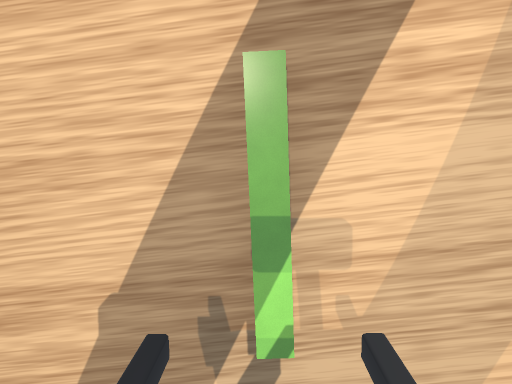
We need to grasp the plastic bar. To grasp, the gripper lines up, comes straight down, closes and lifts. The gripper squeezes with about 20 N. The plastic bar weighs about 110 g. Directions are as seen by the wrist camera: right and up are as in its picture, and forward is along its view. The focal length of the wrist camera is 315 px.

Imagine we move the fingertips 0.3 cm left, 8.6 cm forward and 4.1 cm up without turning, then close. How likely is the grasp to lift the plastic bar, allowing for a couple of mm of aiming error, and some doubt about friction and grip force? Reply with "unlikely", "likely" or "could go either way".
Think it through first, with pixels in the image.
Open fingertips: (198, 226) and (314, 225)
Their height above the table: 1.1 cm
Way in: clear.
The fingers overlap it by 1.2 cm from their tips.
Width at the pads: 2.6 cm
Once gripped, the pads press on it head-on.
Weight: about 110 g
Center of mass: (269, 211), 1.0 cm horizontally from the middle of where it's gripped
The pads can hold that.
Answer: likely

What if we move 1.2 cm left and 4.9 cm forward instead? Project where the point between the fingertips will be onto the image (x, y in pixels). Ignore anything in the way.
(240, 304)

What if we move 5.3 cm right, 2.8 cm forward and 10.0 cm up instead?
(367, 121)

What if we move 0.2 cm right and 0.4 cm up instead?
(268, 337)

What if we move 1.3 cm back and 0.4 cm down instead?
(265, 373)

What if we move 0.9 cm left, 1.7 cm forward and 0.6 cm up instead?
(244, 315)

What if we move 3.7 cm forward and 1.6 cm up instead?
(262, 281)

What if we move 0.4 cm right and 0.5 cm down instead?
(275, 357)

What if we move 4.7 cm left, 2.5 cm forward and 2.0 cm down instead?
(168, 362)
